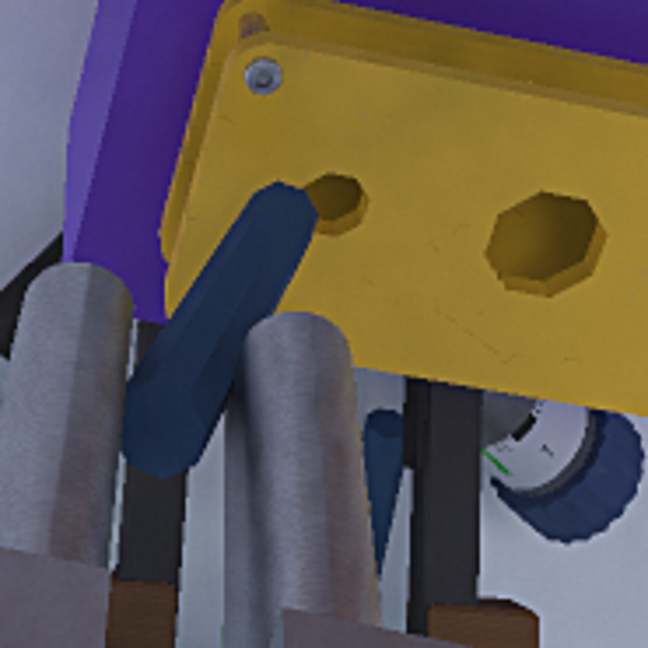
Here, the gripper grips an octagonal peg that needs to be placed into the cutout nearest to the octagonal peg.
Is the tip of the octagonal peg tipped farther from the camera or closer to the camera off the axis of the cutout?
farther
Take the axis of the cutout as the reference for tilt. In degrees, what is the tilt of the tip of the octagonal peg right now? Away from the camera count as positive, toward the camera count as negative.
+15°
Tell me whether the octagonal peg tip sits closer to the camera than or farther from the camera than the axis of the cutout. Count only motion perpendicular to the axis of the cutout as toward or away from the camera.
closer
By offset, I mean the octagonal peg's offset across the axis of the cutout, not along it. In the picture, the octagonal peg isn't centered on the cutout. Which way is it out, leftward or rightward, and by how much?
Leftward, 8.2 mm
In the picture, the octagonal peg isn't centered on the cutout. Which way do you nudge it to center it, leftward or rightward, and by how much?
Rightward, 8.2 mm
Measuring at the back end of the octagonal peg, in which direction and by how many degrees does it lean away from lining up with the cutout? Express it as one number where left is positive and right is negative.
+15°
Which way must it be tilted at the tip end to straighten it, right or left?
left
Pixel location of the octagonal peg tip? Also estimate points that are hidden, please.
(282, 216)
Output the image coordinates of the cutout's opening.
(332, 205)
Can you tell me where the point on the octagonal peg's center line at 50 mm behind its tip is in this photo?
(200, 355)
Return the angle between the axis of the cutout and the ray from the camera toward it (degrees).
32°
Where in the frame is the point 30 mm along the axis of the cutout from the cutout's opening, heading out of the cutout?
(362, 314)
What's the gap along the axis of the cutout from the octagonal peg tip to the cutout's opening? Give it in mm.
11.7 mm
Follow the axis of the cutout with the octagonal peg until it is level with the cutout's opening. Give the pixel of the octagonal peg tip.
(274, 177)
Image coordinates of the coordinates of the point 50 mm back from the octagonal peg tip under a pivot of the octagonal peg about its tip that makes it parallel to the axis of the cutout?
(327, 433)
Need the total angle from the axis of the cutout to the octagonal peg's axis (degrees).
21°
